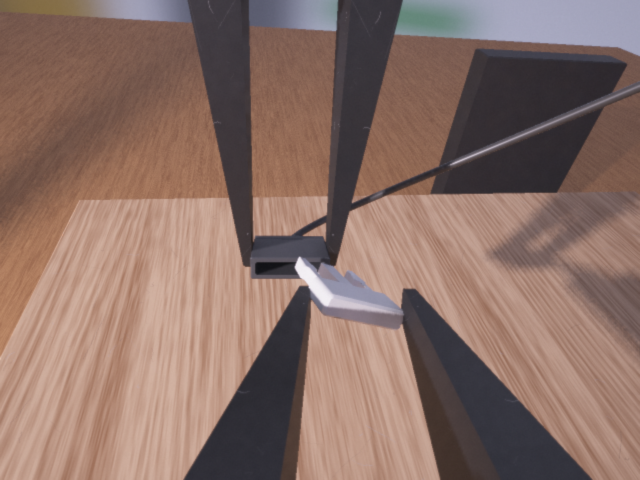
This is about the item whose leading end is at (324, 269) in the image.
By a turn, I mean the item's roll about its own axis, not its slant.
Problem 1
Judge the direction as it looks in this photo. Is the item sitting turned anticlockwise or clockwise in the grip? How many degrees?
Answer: Clockwise, 23°
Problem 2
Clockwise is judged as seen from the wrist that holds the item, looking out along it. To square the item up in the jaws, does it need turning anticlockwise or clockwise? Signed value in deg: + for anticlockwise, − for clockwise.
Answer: 23
